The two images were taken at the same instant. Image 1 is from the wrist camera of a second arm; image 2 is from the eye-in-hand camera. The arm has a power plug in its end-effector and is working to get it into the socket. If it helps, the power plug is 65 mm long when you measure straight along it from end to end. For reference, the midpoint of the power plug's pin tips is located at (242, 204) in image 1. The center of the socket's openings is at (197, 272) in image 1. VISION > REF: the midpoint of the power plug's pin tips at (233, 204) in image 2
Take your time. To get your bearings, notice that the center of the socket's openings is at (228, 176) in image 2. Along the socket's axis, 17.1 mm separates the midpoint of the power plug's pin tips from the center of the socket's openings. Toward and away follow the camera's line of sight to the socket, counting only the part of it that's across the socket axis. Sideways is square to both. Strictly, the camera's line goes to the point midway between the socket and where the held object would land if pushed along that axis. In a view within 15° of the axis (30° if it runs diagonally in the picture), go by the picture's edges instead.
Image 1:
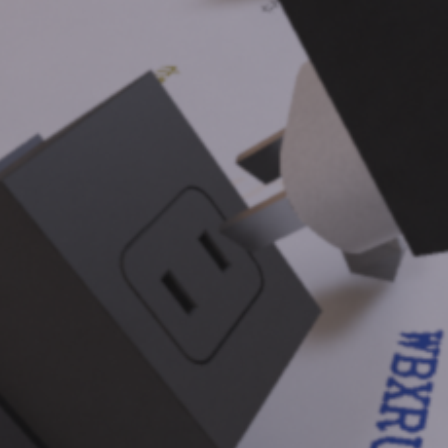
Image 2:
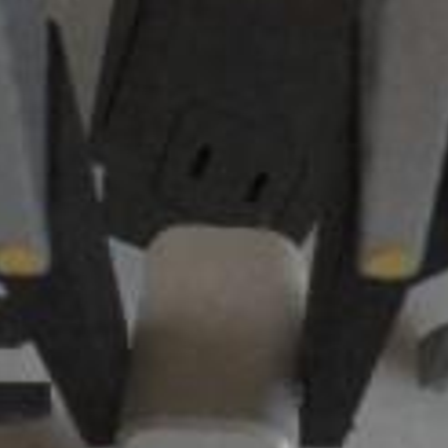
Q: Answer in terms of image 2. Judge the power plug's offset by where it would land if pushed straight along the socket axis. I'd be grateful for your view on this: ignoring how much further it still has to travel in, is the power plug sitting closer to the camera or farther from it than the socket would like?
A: closer
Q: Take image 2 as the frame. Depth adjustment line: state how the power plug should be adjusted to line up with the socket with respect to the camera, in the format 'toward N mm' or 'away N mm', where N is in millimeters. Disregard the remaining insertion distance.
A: away 7.3 mm
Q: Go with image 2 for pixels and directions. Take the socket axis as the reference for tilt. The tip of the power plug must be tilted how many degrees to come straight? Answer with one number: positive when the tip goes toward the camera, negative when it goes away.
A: +4°
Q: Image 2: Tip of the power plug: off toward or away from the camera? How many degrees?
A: Away, 4°
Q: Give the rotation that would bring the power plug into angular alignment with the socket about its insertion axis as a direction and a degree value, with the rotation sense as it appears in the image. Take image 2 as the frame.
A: clockwise 25 deg
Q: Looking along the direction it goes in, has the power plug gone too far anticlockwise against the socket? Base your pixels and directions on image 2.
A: Yes
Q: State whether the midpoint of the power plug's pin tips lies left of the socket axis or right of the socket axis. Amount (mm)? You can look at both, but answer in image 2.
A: Right, 1.0 mm
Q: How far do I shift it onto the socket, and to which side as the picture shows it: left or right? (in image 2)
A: 1.0 mm to the left
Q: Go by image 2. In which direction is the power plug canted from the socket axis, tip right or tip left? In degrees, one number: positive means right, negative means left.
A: 4
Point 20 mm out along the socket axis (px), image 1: (288, 229)
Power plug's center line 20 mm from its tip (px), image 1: (338, 153)
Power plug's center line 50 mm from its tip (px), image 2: (211, 401)
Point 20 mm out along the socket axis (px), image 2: (227, 250)
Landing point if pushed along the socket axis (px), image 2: (234, 140)
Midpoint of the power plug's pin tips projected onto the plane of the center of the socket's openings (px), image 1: (165, 243)
